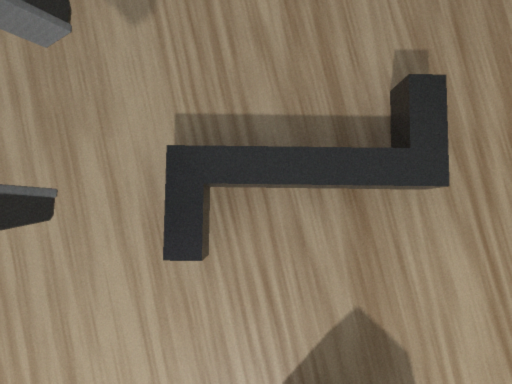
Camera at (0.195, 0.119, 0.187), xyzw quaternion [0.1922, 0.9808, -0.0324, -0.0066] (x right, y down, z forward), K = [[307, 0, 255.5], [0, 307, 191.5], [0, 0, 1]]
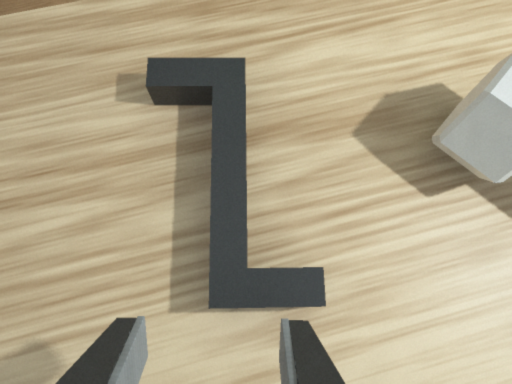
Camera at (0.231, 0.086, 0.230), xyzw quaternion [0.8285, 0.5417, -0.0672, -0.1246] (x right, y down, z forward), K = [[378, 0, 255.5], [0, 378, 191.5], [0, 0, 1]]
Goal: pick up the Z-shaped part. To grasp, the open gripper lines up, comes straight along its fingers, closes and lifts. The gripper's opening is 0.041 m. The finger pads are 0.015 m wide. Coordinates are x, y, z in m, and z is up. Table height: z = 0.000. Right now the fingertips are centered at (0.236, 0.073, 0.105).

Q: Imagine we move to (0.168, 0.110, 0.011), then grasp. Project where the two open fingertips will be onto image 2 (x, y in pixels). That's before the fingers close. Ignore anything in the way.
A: (206, 184) and (274, 186)

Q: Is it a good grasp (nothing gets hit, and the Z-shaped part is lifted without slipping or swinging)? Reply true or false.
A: true

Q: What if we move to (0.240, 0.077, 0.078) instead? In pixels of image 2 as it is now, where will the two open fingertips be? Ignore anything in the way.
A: (179, 334) and (288, 336)

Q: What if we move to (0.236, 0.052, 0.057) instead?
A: (128, 347) and (226, 348)

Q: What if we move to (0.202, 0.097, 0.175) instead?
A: (106, 100) and (360, 106)

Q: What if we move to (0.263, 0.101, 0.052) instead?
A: (260, 356) and (354, 357)

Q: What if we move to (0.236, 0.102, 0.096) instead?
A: (234, 297) and (353, 299)

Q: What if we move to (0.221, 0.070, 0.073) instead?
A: (147, 294) and (250, 295)
